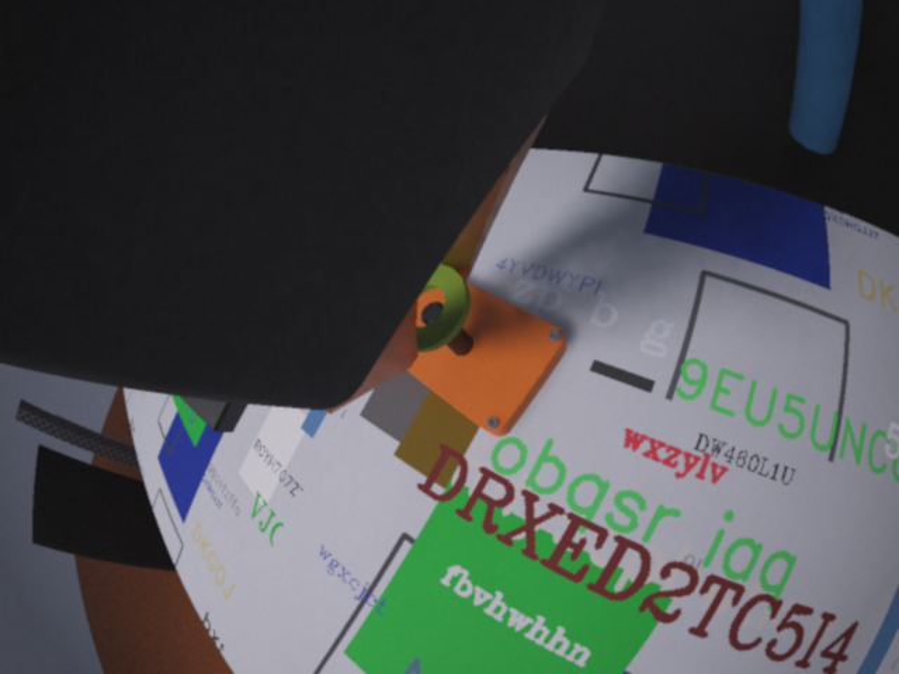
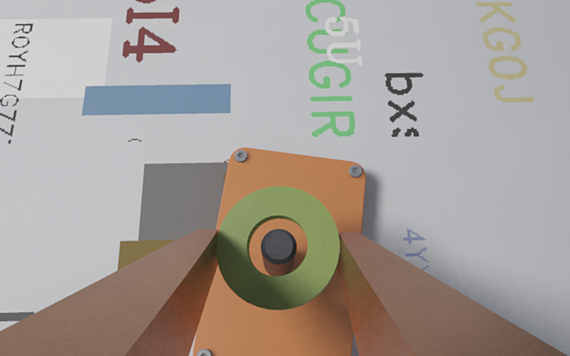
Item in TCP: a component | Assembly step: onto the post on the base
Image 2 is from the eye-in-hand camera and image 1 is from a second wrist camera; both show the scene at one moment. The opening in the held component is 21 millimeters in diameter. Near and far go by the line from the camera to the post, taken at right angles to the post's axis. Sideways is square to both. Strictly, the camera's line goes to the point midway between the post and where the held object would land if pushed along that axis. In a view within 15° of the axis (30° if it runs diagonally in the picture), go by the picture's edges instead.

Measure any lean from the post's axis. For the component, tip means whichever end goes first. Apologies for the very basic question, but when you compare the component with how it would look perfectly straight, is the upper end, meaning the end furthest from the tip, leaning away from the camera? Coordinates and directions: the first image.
No
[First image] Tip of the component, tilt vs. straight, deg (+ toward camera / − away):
-3°
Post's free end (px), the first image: (431, 311)
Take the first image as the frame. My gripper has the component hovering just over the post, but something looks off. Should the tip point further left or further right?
Further left.
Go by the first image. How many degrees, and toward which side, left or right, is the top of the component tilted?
7 degrees, left
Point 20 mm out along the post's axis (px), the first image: (410, 289)
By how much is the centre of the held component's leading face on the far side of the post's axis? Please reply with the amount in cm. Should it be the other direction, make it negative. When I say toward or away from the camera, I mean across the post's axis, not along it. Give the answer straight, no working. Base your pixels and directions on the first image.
-0.12
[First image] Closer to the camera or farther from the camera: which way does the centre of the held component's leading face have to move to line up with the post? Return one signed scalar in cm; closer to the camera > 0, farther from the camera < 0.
-0.12
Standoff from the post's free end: 0.29 cm
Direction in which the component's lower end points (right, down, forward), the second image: [0.11, 0.32, 0.94]
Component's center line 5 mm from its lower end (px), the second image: (277, 245)
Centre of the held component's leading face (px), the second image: (278, 247)
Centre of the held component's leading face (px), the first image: (430, 309)
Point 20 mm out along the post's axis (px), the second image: (279, 233)
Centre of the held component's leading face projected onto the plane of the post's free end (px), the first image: (432, 312)
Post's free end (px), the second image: (278, 245)
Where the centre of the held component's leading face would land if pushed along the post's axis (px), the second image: (278, 249)
